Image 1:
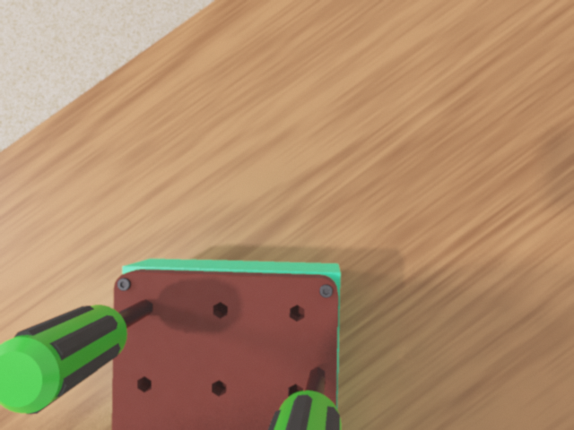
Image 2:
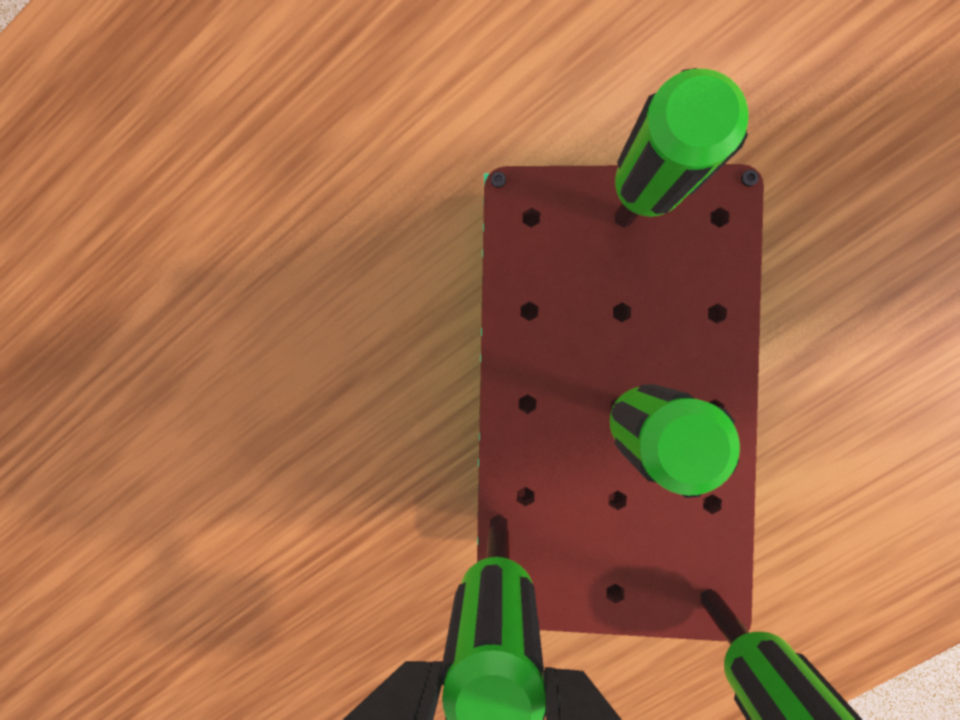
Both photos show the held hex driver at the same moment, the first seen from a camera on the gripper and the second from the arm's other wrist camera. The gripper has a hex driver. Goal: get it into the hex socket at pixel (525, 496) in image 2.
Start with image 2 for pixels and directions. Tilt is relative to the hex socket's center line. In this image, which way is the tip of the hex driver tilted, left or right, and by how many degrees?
Left, 2 degrees

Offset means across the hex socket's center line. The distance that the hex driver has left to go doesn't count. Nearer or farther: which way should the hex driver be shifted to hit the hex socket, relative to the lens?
Nearer

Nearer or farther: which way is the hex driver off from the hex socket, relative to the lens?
Farther

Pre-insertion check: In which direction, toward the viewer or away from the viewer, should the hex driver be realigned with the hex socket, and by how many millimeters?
Toward the viewer, 10 mm

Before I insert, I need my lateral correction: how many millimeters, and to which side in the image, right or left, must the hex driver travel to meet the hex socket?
9 mm, right

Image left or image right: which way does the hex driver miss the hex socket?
Image left

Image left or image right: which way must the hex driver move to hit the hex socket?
Image right

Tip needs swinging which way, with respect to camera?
Away from the camera.

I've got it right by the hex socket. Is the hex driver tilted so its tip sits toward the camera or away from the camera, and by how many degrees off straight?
Tip toward the camera, 3°

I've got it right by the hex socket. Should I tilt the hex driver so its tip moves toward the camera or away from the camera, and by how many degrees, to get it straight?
Tip away from the camera, 3°
